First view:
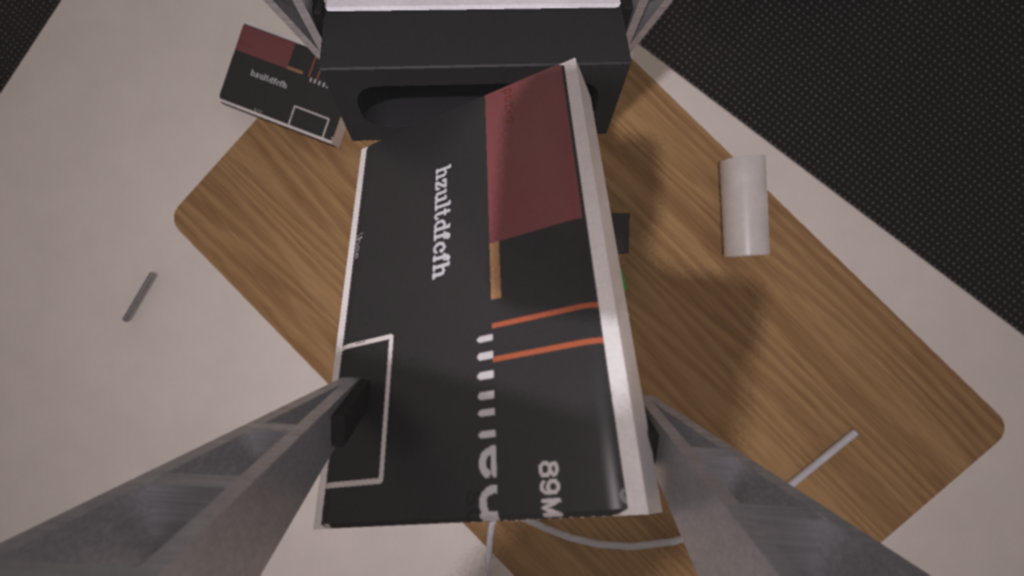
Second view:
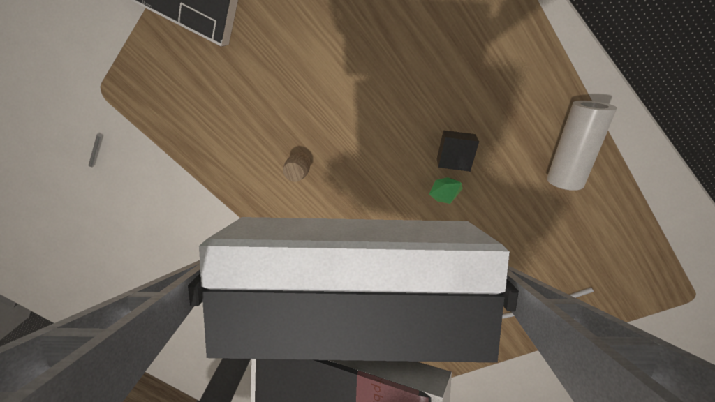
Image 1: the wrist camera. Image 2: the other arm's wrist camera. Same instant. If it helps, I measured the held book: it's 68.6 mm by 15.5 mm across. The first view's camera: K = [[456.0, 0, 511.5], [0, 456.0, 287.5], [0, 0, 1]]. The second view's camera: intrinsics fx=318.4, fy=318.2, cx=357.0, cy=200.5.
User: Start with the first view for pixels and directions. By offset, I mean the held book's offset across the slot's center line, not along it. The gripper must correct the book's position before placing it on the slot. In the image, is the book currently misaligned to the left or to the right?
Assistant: To the left

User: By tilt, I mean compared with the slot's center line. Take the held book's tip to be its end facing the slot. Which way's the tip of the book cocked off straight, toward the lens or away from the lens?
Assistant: Away

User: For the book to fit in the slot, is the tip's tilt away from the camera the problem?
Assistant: Yes

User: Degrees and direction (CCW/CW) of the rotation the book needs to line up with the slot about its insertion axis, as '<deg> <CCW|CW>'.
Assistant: 27 CW

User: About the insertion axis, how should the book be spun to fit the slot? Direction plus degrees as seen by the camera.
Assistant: CW 27°

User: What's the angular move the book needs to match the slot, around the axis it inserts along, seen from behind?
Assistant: 27 degrees clockwise

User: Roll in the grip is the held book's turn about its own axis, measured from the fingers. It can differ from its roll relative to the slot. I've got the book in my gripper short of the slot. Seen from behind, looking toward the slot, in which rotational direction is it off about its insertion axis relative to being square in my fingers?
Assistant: Counter-clockwise
